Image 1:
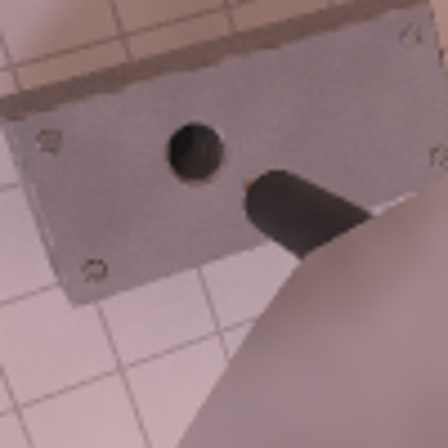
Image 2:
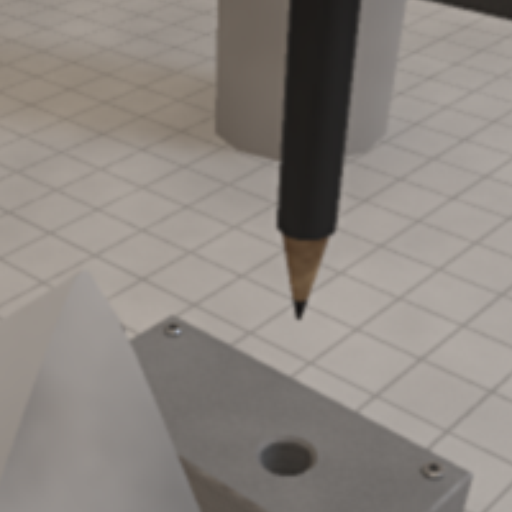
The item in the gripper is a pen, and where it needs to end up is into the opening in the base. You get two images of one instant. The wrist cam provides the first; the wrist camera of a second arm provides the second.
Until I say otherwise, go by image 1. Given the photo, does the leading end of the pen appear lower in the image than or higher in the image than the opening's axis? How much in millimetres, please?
Lower, 1 mm

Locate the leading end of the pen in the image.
[246, 184]

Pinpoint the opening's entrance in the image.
[196, 152]

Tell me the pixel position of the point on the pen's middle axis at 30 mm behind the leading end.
[304, 219]

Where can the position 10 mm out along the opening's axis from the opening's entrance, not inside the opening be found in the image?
[210, 160]

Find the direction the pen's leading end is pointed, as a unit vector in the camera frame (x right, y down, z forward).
[-0.42, -0.21, 0.88]

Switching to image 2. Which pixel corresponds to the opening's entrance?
[286, 455]

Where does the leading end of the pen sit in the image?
[298, 318]

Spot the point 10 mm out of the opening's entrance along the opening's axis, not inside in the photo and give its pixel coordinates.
[289, 414]

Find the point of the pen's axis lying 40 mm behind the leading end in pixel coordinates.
[319, 72]

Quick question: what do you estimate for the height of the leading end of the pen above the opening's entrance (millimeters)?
30 mm

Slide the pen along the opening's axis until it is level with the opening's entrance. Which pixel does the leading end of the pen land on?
[287, 450]

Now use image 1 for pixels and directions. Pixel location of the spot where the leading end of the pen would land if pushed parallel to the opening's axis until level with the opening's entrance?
[203, 158]
